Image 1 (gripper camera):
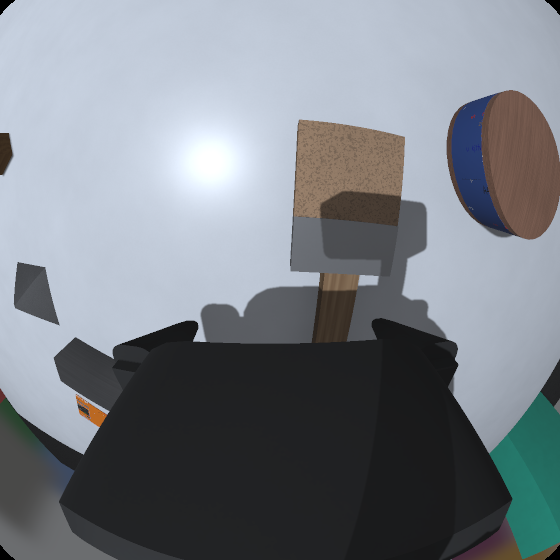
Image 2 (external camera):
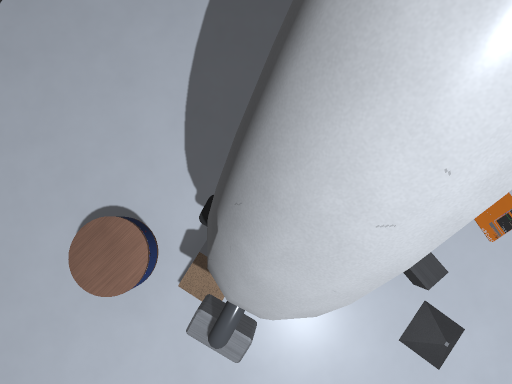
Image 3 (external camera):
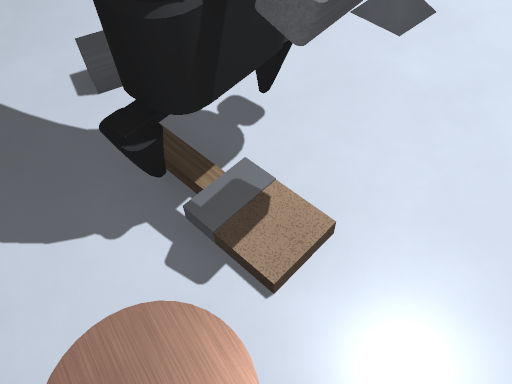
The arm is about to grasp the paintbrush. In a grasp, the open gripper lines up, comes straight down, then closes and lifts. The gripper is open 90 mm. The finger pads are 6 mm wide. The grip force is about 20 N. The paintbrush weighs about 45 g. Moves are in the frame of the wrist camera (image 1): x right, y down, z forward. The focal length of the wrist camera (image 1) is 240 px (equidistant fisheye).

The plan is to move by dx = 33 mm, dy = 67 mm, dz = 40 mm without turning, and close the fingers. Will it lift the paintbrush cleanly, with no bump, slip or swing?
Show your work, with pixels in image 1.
Open fingertips: (266, 404) and (384, 397)
Their height above the table: 6 mm
Way in: clear.
Between the pads: nothing. They close 4 mm to the side of it.
Answer: No.

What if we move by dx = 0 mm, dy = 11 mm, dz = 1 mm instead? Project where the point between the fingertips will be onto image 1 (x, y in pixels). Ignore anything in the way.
(284, 347)
